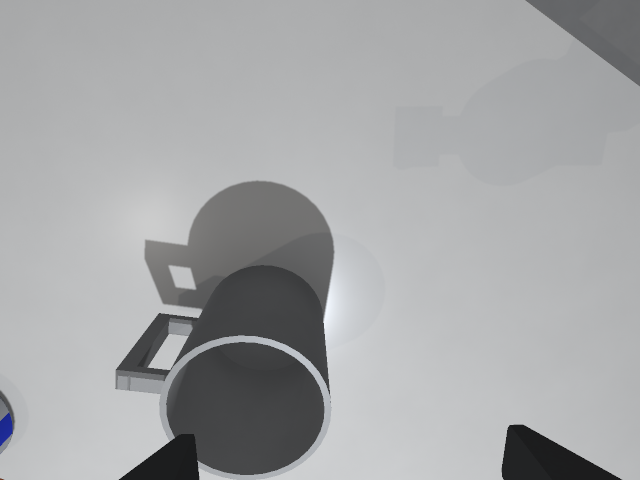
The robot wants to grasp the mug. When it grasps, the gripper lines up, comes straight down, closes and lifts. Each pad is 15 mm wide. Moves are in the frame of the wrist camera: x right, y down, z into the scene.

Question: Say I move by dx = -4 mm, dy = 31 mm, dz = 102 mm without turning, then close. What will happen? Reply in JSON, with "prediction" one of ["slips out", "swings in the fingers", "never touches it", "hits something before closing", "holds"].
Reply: {"prediction": "never touches it"}

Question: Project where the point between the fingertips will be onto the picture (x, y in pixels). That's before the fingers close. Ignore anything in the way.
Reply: (327, 408)

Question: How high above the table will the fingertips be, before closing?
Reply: 110 mm
